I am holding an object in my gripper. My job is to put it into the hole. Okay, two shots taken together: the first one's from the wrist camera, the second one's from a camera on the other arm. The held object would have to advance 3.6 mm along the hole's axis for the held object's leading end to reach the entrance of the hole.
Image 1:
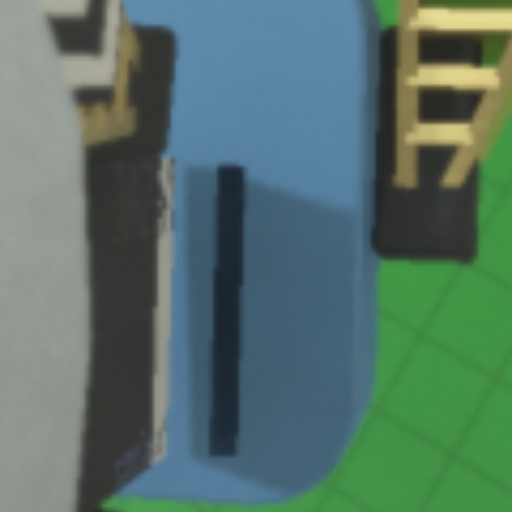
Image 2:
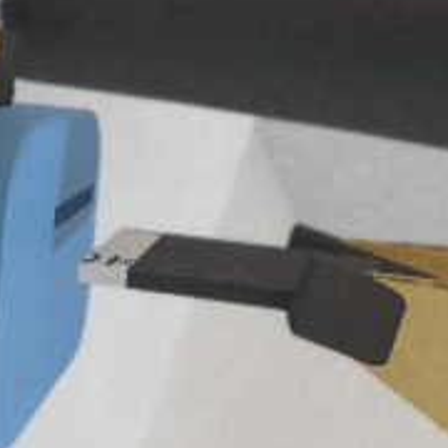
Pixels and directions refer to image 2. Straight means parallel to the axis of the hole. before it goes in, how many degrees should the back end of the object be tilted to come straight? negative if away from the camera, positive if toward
-3°
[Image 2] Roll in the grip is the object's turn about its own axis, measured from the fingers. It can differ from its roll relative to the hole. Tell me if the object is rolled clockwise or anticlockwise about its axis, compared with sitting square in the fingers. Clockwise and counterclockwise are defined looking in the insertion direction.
anticlockwise
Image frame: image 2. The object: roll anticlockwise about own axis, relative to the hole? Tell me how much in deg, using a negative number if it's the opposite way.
+1
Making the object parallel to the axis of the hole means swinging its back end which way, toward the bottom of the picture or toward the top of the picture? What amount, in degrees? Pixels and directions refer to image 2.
0°
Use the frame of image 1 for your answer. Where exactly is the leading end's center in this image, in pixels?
[158, 304]
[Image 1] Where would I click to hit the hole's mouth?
[227, 310]
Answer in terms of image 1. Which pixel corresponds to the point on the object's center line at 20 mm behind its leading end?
[98, 327]
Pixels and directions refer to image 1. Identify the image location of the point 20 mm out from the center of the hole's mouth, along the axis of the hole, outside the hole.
[177, 347]
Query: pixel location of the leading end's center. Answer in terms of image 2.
[100, 251]
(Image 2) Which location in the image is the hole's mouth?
[75, 204]
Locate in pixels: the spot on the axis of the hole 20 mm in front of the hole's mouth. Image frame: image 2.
[243, 223]
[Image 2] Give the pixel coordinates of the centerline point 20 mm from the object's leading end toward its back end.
[271, 274]
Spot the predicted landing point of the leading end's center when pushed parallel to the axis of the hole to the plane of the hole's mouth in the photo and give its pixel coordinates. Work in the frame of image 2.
[71, 247]
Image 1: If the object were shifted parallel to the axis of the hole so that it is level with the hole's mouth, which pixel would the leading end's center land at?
[168, 298]
